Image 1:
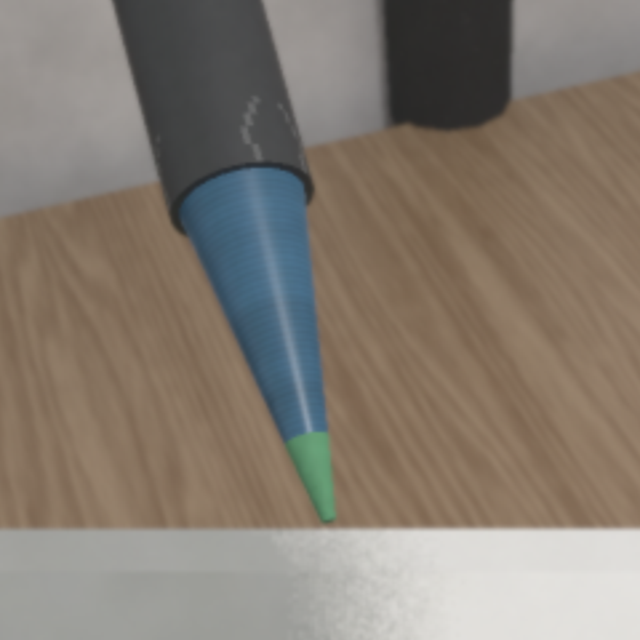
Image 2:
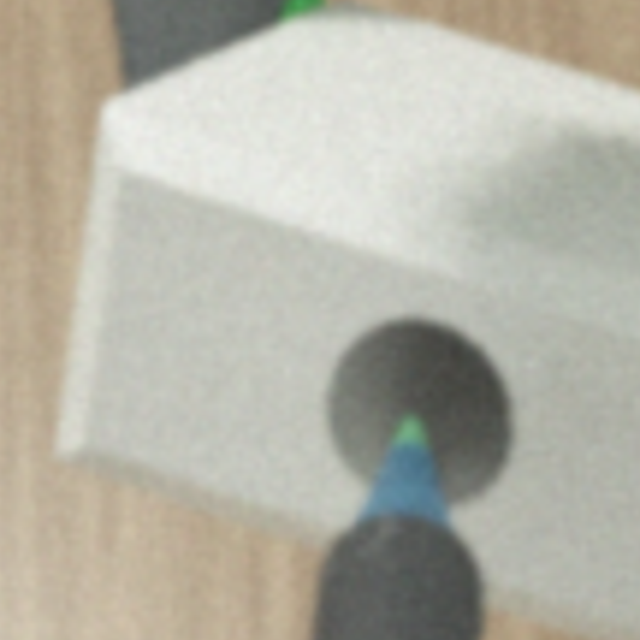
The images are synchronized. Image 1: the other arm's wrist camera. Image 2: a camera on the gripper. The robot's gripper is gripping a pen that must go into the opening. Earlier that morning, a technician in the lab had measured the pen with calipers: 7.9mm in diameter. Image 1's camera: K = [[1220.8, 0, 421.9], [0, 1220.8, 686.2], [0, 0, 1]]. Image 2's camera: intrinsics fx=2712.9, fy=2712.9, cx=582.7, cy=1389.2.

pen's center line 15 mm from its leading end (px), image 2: (402, 563)

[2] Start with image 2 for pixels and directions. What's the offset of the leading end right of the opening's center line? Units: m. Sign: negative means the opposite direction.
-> 0.000
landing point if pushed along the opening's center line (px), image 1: (328, 543)
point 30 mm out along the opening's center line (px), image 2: (235, 595)
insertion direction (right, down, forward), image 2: [0.21, -0.54, 0.81]
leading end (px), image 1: (328, 521)
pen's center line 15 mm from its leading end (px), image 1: (255, 253)
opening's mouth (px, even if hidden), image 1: (326, 543)

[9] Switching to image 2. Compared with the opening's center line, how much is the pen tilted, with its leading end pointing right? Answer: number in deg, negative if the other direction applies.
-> -13

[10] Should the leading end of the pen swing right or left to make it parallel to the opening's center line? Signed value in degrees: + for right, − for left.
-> 13
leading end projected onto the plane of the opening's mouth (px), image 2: (417, 419)
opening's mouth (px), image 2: (419, 419)

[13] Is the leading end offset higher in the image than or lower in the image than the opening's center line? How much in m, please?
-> 0.000 m
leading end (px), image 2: (411, 425)

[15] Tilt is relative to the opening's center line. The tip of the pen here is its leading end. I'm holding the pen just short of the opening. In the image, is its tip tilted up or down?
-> Up
